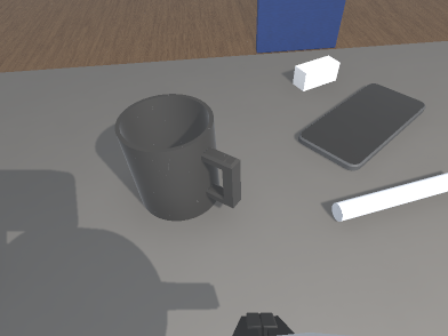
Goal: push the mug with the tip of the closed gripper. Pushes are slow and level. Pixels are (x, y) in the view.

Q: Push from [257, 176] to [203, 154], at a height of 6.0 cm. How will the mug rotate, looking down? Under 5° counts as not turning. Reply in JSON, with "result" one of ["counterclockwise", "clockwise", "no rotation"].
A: {"result": "no rotation"}
